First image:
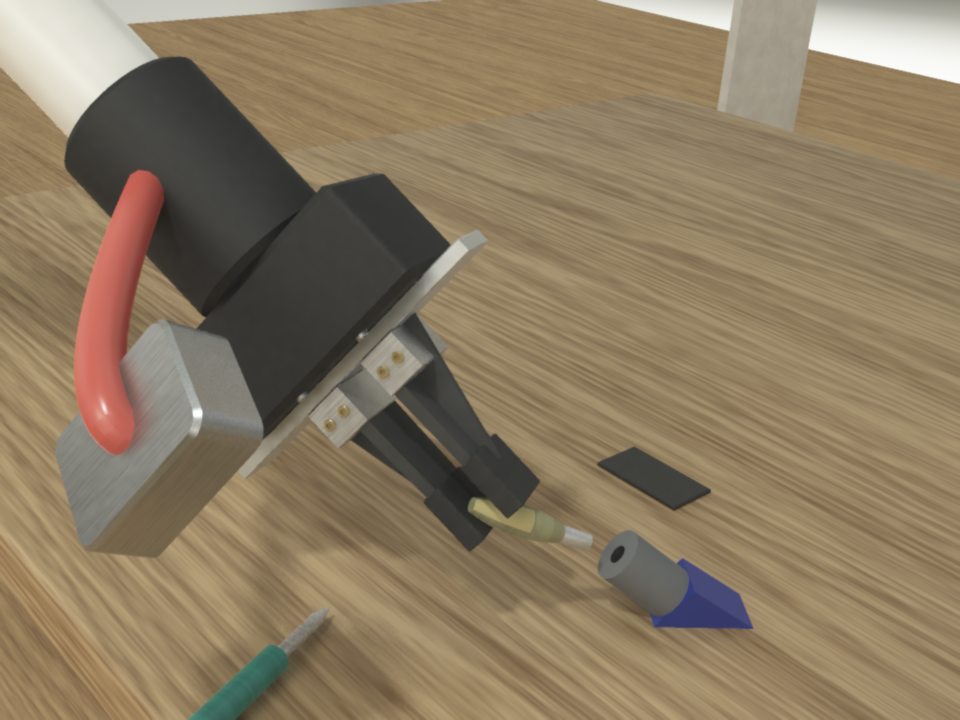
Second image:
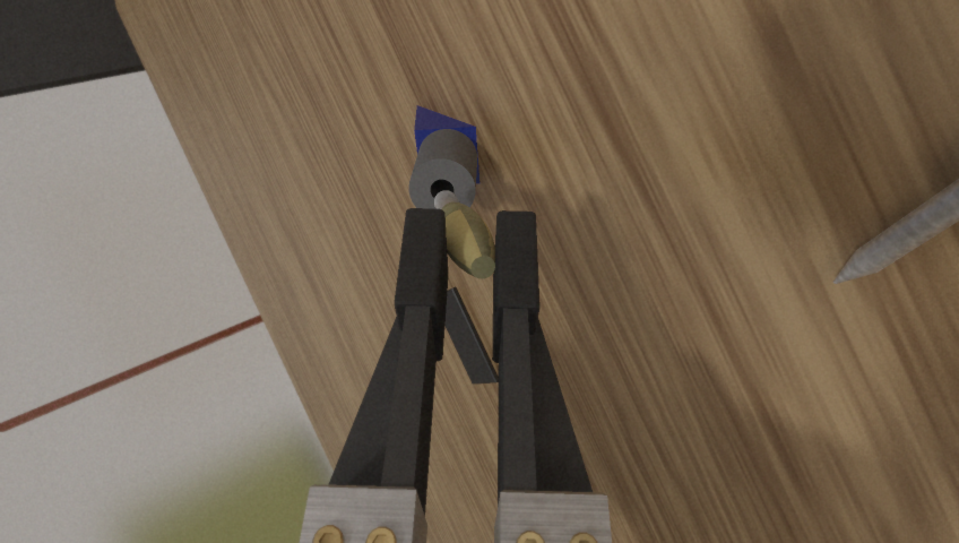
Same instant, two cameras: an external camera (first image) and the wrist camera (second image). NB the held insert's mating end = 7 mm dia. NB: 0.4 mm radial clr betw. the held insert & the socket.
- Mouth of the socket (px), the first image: [617, 554]
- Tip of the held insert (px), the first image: [587, 542]
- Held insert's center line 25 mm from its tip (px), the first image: [531, 524]
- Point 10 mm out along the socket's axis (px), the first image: [599, 540]
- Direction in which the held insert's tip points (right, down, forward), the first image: [0.87, 0.33, 0.37]
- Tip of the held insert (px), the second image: [445, 201]
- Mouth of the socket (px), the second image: [442, 190]
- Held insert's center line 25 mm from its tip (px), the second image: [461, 229]
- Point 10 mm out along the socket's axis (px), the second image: [439, 204]
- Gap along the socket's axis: 14.3 mm
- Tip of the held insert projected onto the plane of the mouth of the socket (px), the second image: [448, 181]
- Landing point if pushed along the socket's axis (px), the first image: [614, 562]
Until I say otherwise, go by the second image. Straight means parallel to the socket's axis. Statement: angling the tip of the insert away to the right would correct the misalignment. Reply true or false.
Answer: true
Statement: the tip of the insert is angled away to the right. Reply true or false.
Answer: false
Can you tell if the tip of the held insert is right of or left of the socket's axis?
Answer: Right
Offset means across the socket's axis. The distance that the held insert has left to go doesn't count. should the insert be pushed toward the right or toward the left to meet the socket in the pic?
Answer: toward the left
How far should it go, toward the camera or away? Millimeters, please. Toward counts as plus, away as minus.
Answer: -3.3 mm
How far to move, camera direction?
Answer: 3.3 mm away from the camera.
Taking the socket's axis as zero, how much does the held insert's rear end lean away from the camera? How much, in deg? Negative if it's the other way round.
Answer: -11
